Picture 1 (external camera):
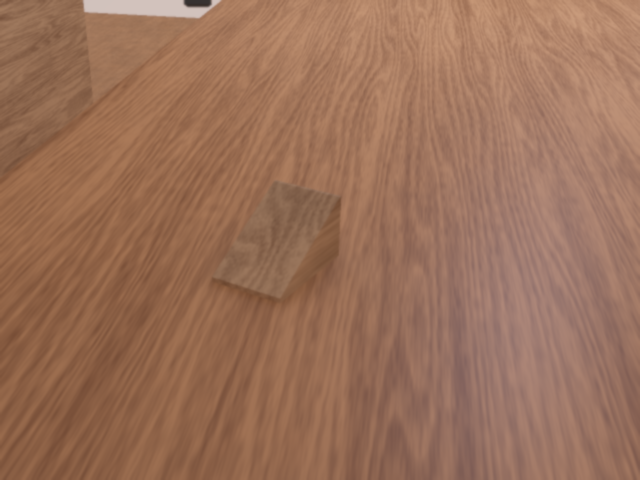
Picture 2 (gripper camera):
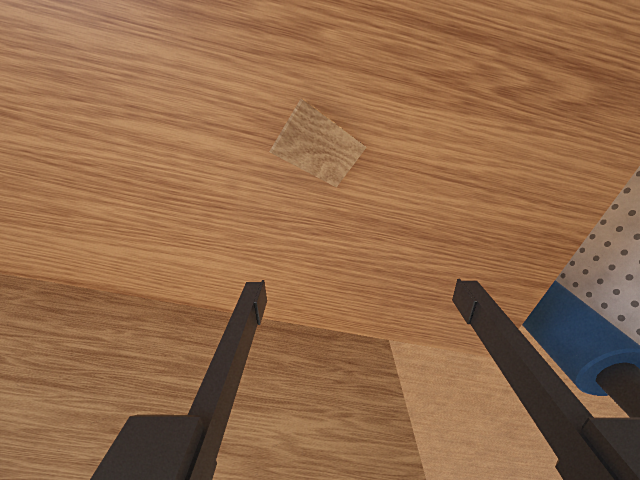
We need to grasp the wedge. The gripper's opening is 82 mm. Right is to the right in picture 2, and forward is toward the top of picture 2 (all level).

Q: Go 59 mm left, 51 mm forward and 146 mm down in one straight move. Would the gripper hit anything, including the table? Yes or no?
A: Yes
